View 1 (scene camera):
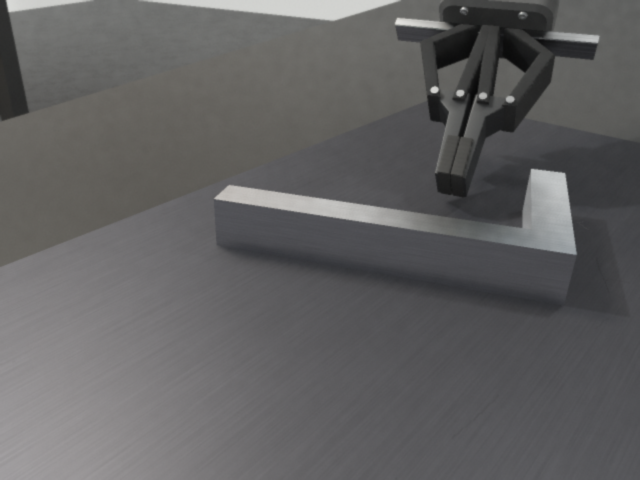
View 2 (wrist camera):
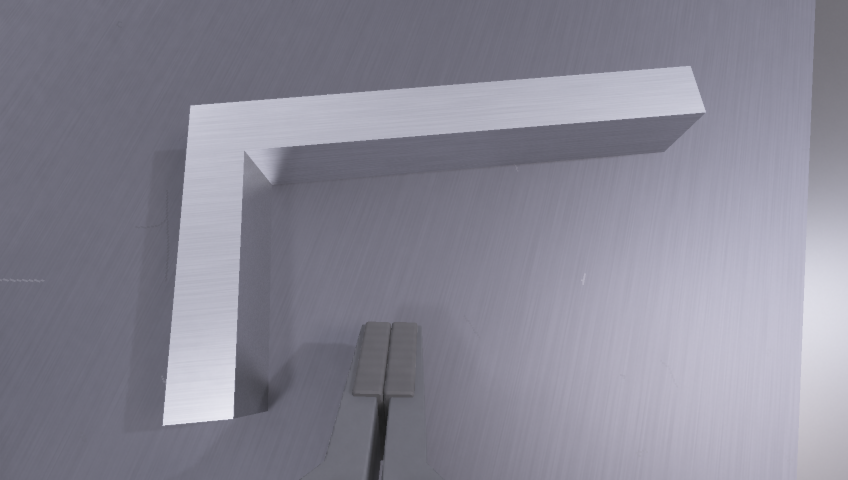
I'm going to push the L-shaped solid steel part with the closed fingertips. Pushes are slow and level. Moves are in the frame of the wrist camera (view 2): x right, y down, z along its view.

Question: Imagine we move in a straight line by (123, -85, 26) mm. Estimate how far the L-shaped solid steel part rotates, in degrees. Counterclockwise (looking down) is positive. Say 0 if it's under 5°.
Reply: 0

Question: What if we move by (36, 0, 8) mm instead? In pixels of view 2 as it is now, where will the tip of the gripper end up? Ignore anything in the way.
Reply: (510, 348)

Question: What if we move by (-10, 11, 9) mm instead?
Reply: (364, 381)
